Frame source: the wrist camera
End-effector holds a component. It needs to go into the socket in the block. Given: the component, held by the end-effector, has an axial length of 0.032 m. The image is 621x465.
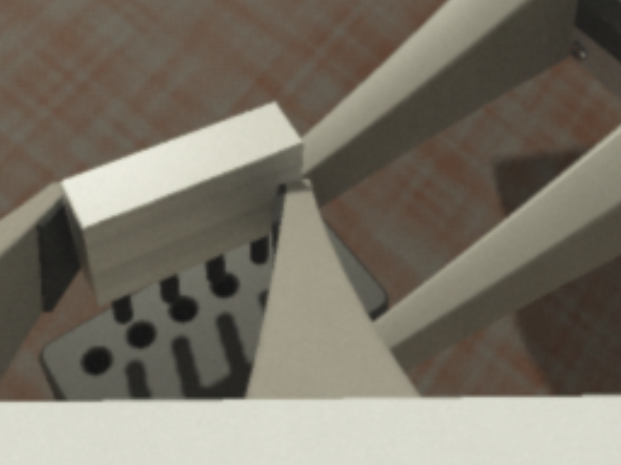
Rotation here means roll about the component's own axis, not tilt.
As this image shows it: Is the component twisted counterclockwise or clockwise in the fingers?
counterclockwise
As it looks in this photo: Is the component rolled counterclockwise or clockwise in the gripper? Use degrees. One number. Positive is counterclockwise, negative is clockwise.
29
